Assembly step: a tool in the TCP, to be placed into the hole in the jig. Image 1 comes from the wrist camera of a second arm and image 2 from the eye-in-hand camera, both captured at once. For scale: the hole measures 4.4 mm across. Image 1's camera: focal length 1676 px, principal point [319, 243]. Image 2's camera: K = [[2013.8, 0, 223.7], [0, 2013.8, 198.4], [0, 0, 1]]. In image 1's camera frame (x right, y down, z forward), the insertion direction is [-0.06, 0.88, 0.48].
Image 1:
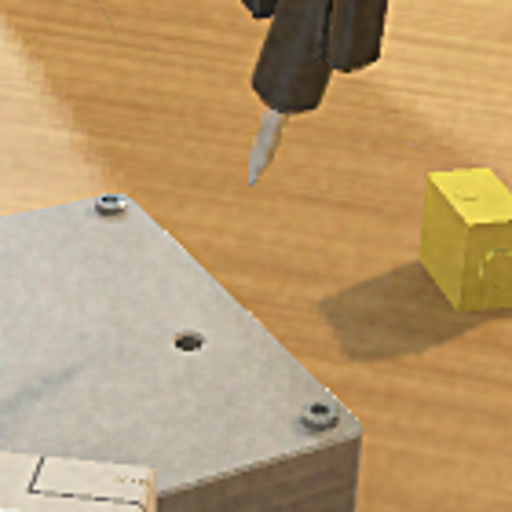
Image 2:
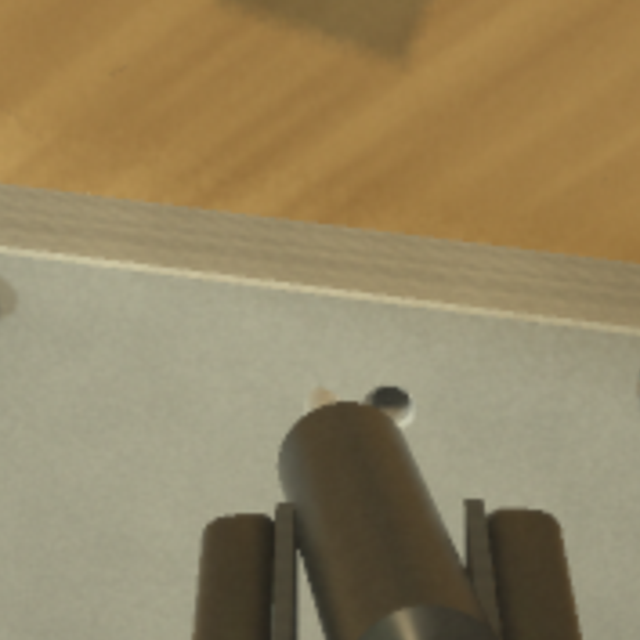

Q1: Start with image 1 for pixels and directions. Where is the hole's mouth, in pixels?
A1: [188, 340]
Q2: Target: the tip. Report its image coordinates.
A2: [249, 186]
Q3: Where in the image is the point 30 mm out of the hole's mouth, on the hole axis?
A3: [192, 167]
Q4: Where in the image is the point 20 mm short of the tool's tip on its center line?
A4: [290, 78]
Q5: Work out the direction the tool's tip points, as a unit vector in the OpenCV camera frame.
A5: [-0.33, 0.79, 0.52]
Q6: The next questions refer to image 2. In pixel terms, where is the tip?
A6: [315, 387]
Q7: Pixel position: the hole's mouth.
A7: [390, 407]
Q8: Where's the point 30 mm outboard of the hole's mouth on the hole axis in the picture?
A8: [370, 580]
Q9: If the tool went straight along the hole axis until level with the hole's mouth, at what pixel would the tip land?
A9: [334, 283]
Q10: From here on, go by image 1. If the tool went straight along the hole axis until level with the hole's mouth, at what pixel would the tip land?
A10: [244, 299]
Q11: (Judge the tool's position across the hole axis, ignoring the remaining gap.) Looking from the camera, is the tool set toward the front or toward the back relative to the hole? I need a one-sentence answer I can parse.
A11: It is set toward the back.
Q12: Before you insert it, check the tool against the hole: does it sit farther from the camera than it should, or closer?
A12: Farther
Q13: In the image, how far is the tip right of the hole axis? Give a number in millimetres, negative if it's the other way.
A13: 8.7
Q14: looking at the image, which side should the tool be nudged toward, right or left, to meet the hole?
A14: left
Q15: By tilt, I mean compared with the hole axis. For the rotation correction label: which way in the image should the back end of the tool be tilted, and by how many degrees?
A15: Left, 16°
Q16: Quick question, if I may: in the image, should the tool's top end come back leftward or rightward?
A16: It should come back 16° leftward.
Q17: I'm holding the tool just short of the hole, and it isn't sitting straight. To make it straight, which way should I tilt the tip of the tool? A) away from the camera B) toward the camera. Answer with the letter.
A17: B
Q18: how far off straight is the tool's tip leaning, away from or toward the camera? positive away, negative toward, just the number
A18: +5°
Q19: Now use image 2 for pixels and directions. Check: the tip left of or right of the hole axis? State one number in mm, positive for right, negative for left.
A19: -7.6
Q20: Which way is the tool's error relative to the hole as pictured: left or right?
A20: Left
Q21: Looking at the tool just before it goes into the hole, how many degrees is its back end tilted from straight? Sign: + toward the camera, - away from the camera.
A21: +12°
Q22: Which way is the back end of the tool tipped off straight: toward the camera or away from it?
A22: The back end is tipped toward the camera.
